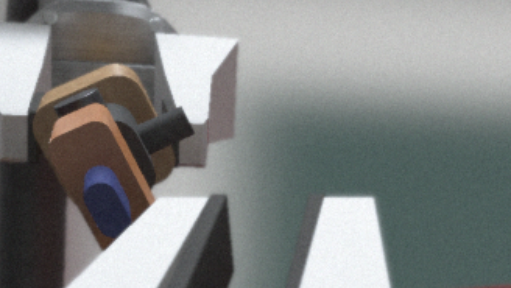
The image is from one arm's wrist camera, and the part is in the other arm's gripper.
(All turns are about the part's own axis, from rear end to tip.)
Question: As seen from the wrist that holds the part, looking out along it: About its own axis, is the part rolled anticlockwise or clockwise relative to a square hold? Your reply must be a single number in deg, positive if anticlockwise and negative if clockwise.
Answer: -27.8
